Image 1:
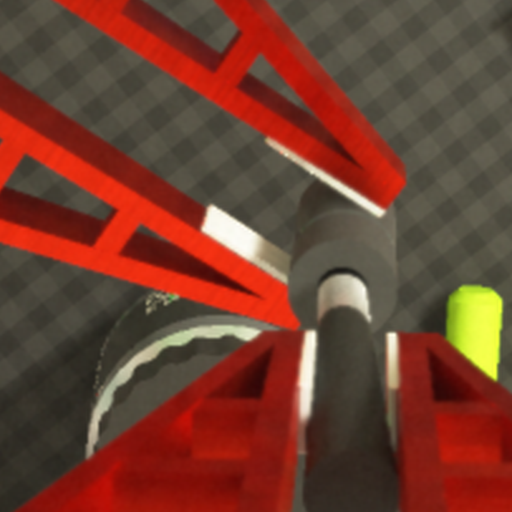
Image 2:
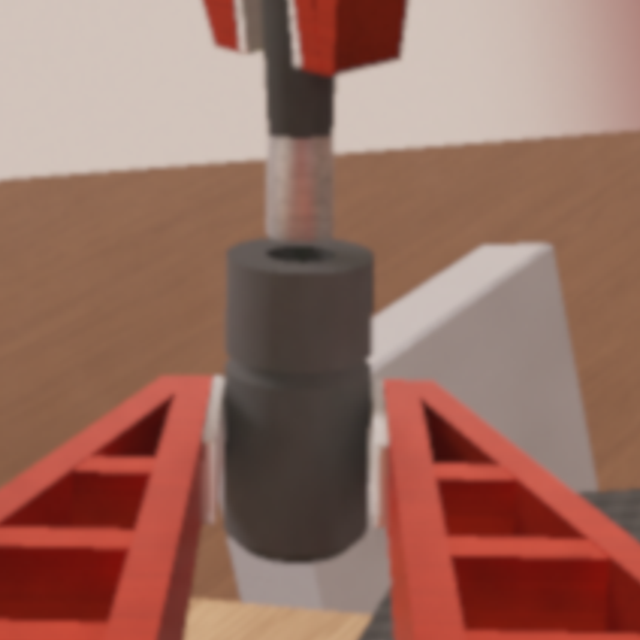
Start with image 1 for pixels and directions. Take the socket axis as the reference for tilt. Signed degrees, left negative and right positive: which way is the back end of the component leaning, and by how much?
+2°
